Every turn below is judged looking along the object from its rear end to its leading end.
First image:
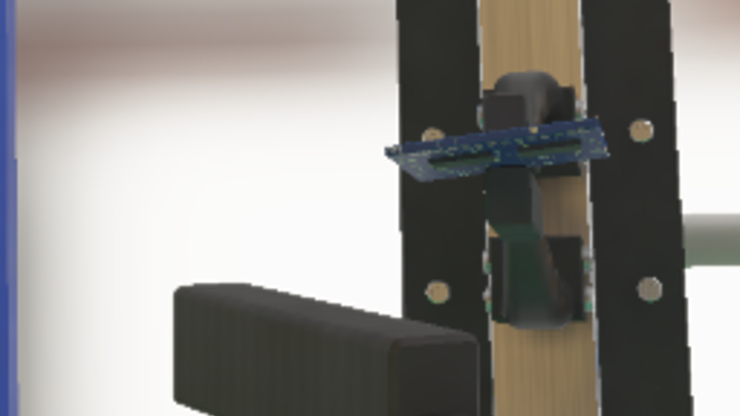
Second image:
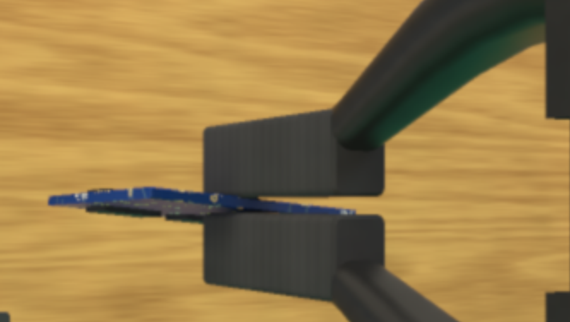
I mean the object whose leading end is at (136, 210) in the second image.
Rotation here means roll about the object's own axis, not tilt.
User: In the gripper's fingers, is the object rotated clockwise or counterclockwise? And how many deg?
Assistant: clockwise, 5.6°
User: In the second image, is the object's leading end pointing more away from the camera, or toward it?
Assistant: away
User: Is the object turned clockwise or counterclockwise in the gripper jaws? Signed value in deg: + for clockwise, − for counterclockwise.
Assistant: 5.6
